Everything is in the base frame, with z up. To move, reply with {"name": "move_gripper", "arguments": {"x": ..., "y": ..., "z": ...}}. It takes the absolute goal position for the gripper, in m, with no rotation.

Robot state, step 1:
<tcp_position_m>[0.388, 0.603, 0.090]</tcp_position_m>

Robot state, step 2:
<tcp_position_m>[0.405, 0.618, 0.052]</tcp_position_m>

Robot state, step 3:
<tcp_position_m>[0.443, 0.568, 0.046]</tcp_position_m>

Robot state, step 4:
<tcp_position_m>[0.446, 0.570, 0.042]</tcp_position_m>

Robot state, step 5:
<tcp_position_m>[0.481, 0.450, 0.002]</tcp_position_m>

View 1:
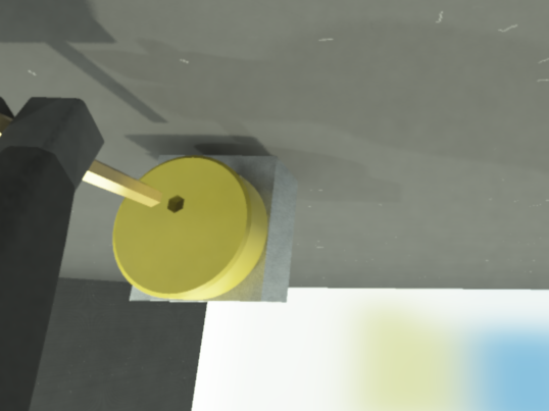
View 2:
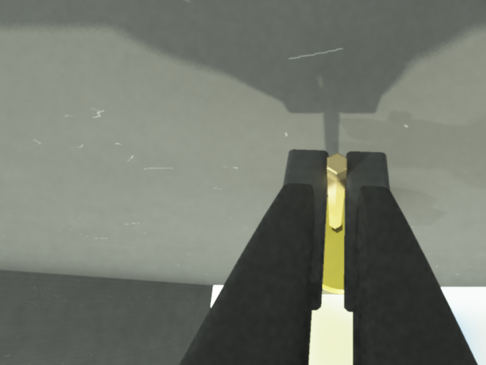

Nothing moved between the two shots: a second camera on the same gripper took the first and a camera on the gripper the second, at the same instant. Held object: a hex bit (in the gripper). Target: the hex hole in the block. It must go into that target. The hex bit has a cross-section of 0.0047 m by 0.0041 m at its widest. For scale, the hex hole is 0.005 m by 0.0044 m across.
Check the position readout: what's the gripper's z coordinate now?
0.002 m
